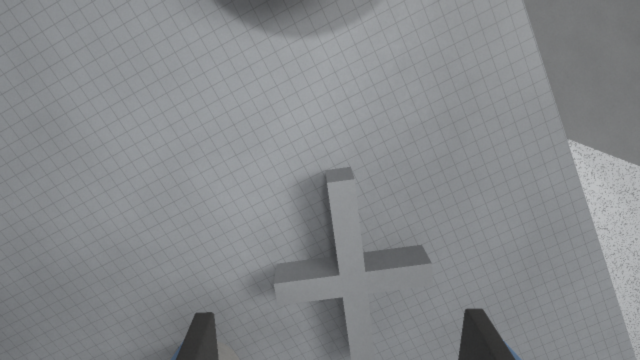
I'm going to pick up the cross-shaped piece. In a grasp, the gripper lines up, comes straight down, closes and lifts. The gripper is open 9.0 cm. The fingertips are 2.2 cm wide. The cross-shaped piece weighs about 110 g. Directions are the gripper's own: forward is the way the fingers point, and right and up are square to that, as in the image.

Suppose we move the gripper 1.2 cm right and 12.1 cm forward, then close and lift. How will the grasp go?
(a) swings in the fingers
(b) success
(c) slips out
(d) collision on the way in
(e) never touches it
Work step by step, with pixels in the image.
Open fingertips: [275, 210] and [414, 209]
Their height above the table: 3.0 cm
Way in: clear.
Between the pads: nothing. They close 0.2 cm short of it.
Answer: e

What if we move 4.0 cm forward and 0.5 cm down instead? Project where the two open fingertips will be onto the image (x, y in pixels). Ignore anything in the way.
[236, 289] and [430, 287]

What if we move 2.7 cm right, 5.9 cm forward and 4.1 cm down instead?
[297, 325] and [464, 323]
